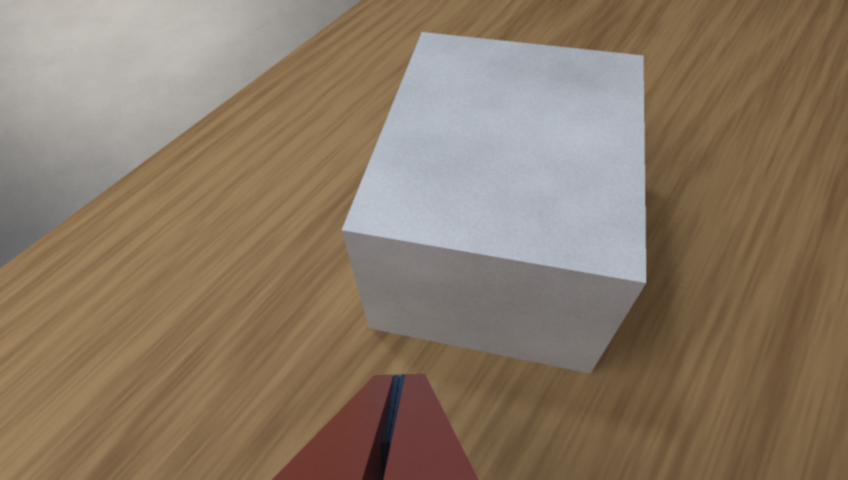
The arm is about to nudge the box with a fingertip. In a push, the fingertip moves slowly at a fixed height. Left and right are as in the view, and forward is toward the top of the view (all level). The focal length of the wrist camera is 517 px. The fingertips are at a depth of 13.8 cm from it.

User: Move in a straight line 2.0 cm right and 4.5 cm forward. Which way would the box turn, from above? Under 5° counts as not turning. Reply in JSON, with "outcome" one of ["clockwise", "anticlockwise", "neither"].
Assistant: {"outcome": "neither"}
